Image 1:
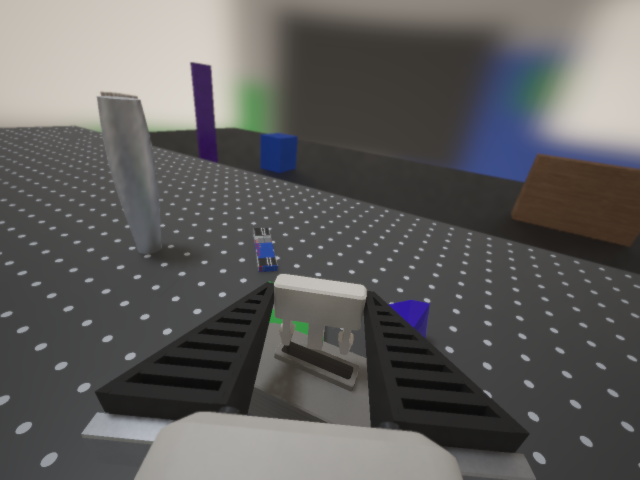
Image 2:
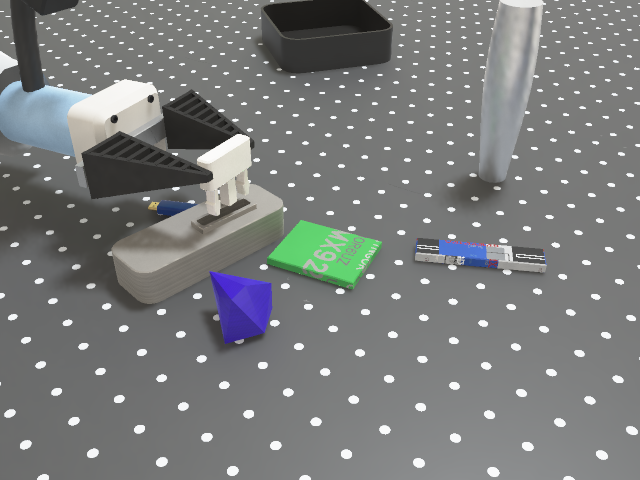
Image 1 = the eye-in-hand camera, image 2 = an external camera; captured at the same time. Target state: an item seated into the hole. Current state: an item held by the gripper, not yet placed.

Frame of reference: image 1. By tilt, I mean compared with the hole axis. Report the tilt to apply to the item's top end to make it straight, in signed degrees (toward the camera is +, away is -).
-2°
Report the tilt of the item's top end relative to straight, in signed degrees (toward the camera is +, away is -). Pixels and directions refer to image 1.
+2°
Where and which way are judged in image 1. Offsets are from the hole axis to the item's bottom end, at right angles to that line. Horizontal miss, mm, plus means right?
-2 mm
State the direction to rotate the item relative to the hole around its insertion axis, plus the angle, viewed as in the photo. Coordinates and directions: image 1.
clockwise, 15°
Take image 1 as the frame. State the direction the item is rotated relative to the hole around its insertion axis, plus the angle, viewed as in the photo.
counterclockwise, 15°
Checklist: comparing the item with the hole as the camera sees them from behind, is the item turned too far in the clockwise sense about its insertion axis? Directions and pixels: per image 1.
No
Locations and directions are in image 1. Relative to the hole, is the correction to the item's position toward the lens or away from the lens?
Toward the lens
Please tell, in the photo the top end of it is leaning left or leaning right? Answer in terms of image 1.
left
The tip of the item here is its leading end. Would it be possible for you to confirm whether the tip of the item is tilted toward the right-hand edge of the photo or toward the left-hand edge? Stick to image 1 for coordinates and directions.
It is tilted toward the right-hand edge.
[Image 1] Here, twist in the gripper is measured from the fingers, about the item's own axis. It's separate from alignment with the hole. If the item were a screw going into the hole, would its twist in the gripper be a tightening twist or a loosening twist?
It would be a tightening twist of 5 degrees.
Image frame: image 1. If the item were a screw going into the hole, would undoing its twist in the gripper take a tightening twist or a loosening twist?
It would take a loosening twist of 5 degrees.
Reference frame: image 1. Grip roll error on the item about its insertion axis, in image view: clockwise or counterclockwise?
clockwise
